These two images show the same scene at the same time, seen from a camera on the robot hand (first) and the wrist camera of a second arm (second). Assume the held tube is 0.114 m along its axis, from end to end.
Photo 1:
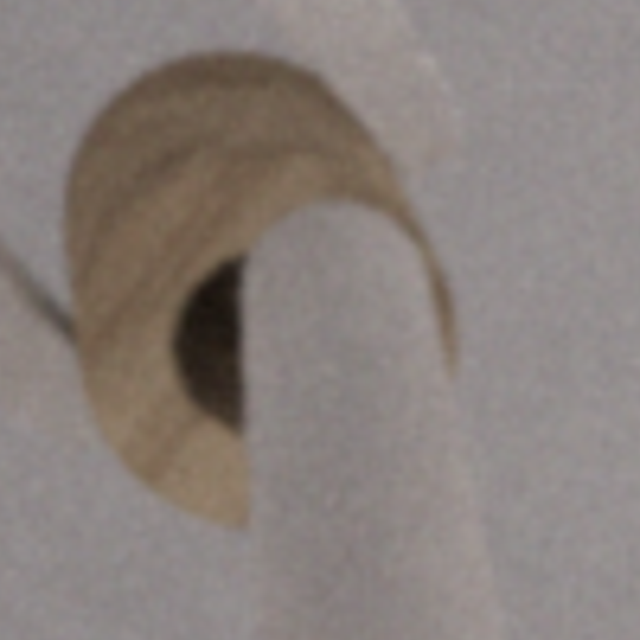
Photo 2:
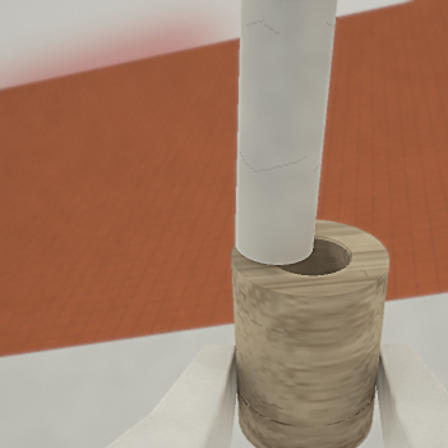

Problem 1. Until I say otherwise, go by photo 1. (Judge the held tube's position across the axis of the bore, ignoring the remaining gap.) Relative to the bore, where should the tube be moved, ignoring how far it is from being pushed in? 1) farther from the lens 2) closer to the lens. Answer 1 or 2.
1
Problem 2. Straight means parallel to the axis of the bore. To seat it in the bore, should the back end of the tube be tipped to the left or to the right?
right
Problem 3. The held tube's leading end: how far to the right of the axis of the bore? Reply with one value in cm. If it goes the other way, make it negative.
0.44
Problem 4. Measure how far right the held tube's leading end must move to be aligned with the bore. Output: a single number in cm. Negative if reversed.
-0.44
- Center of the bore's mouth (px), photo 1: (269, 348)
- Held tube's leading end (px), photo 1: (335, 295)
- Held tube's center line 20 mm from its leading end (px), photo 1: (349, 406)
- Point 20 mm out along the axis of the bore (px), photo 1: (300, 456)
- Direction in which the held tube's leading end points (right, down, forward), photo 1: [-0.09, -0.47, 0.88]
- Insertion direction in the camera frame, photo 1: [-0.16, -0.46, 0.87]
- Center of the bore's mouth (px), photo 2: (310, 254)
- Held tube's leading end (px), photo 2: (274, 244)
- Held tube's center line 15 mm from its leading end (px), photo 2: (281, 134)
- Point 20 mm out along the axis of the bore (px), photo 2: (315, 104)
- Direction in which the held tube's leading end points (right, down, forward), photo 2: [-0.10, 0.79, 0.61]
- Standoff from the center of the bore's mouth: 0.16 cm
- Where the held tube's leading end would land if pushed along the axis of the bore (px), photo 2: (274, 254)
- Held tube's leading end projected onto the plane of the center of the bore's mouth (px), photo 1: (332, 288)
